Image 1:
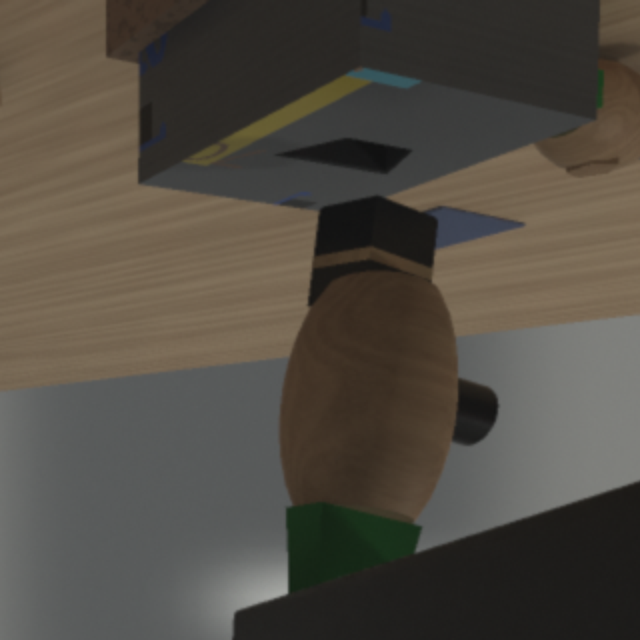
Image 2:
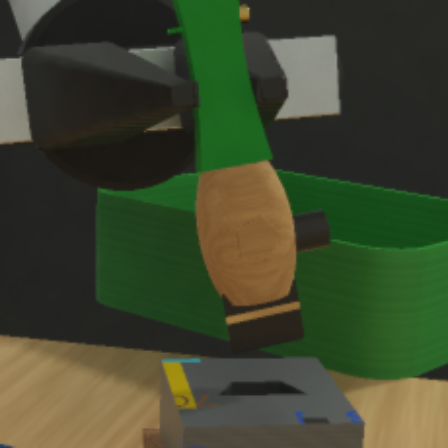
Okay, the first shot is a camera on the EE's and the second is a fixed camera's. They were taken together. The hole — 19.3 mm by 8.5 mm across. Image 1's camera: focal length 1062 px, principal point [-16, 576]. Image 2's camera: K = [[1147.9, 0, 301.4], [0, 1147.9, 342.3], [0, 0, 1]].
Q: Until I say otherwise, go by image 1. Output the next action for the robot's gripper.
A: Swing the grasped part's tail end 5 deg right and 11 deg away from the camera, pivoting on its leading end. Twist it 4 deg clockwise, as seen from its tail end. Shift the grasped part 0.0044 m left and 0.0022 m away from the camera. Then guide it straight in.
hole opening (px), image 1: [355, 154]
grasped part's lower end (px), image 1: [388, 215]
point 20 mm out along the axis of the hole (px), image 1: [353, 304]
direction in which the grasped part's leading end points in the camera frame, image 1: [0.15, -0.98, 0.10]
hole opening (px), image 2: [260, 388]
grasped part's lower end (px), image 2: [265, 343]
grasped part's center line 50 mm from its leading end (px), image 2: [227, 123]
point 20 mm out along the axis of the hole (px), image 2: [264, 302]
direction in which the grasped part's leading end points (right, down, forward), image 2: [0.16, 0.95, 0.25]
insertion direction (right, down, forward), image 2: [-0.06, 0.96, 0.29]
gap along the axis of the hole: 0.0091 m
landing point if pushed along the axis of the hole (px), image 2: [263, 381]
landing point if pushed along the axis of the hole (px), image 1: [390, 145]
